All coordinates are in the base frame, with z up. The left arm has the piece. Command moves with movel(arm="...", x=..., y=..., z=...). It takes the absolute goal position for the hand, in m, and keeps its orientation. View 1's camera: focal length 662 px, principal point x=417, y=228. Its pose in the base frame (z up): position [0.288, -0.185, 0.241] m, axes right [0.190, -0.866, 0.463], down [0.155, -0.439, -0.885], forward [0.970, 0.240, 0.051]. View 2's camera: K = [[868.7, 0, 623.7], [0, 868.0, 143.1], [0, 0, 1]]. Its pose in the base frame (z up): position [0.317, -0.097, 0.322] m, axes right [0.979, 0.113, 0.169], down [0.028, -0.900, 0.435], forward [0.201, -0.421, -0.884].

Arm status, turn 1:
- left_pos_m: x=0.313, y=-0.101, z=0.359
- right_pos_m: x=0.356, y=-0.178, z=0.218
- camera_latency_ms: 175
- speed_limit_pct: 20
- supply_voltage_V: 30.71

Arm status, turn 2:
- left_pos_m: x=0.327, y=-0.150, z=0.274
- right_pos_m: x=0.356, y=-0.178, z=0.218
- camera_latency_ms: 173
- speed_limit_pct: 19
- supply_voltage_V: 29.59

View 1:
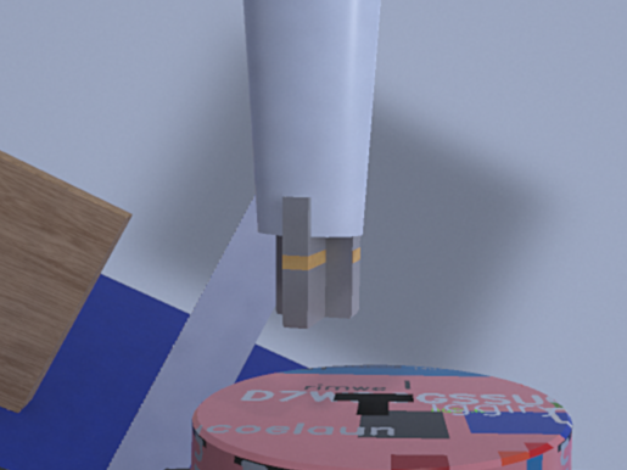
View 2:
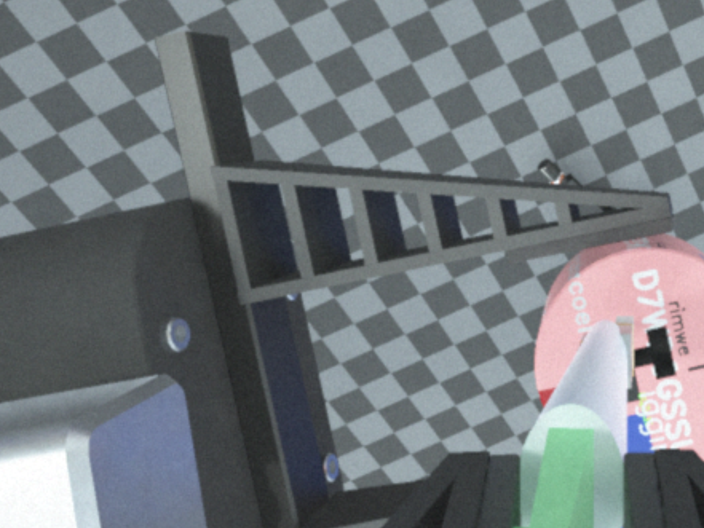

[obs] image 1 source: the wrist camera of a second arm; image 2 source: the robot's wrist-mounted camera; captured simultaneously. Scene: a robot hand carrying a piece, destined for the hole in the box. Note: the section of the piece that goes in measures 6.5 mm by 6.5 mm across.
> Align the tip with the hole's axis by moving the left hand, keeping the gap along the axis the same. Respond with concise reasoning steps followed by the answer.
Now at x=0.327, y=-0.150, z=0.274
Move by x=0.006, y=-0.003, z=0.002
x: 0.327 + 0.006 = 0.333
y: -0.150 - 0.003 = -0.153
z: 0.274 + 0.002 = 0.276
Answer: movel(arm="left", x=0.333, y=-0.153, z=0.276)

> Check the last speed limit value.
19%
